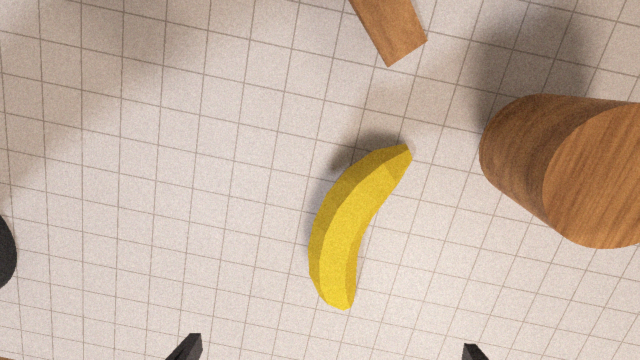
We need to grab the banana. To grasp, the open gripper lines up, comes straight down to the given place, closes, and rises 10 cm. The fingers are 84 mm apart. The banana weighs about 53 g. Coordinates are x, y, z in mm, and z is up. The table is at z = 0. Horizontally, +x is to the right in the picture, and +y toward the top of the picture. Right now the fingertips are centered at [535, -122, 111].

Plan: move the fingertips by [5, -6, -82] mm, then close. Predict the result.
The fingers miss it, and close on air.

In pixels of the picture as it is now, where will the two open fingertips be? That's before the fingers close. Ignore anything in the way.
[267, 241] and [418, 245]

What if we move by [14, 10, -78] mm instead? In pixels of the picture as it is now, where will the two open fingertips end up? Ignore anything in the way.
[279, 218] and [439, 222]

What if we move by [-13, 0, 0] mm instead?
[162, 340] and [420, 350]

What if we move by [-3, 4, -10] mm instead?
[203, 309] and [445, 318]

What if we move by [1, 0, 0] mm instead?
[204, 342] and [465, 352]

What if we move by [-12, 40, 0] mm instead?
[148, 229] and [438, 236]

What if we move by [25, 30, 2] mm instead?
[272, 267] and [568, 276]

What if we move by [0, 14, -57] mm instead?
[243, 228] and [423, 233]
